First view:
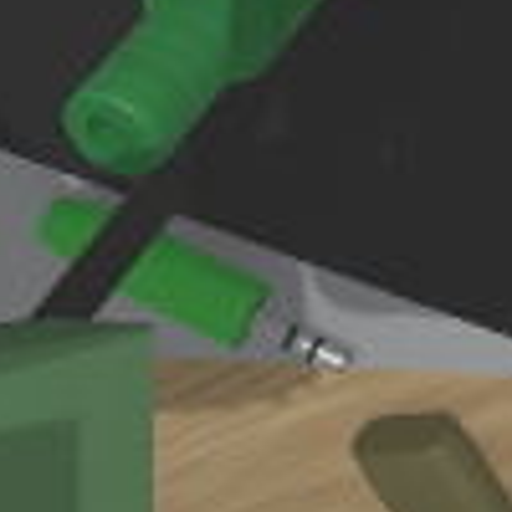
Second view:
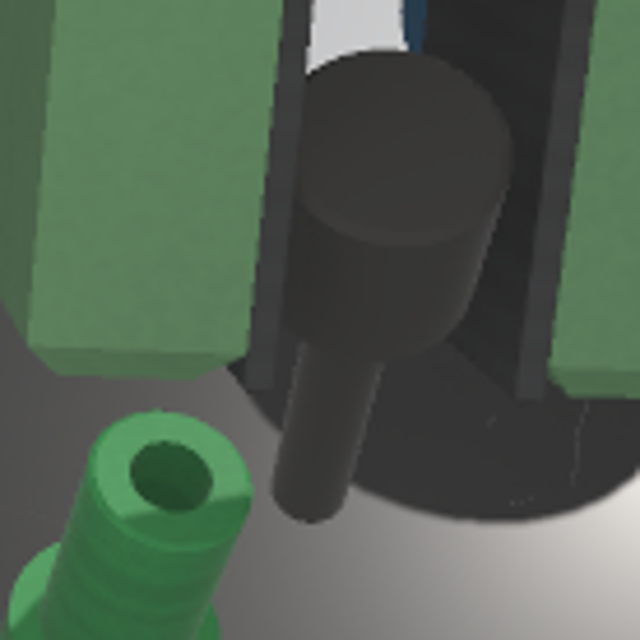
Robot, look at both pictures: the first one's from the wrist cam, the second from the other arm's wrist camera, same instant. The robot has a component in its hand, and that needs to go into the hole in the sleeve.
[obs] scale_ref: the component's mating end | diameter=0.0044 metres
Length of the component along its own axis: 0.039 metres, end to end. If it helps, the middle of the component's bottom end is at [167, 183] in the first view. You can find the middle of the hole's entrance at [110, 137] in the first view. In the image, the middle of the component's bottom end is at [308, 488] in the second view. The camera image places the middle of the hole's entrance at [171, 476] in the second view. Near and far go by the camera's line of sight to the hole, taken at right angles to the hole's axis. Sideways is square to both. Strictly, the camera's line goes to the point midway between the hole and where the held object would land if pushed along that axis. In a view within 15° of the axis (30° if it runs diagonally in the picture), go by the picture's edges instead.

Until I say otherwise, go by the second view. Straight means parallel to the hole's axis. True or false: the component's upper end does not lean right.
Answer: true

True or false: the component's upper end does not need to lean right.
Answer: false

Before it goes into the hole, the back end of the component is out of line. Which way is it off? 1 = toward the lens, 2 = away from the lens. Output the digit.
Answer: 1

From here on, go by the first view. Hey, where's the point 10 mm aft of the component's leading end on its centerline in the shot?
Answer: [101, 267]

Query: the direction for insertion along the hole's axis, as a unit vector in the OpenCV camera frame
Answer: [0.30, -0.60, 0.74]

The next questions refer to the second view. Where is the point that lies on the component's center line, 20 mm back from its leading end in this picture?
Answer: [347, 331]

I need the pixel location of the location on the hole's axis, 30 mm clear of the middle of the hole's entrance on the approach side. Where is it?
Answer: [290, 158]

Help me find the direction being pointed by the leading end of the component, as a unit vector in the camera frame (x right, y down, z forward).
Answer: [0.09, 0.53, 0.84]

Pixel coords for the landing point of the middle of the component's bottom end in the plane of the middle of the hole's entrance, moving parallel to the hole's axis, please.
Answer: [295, 518]

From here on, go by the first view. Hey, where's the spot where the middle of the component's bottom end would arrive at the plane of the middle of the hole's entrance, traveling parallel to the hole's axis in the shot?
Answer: [185, 161]
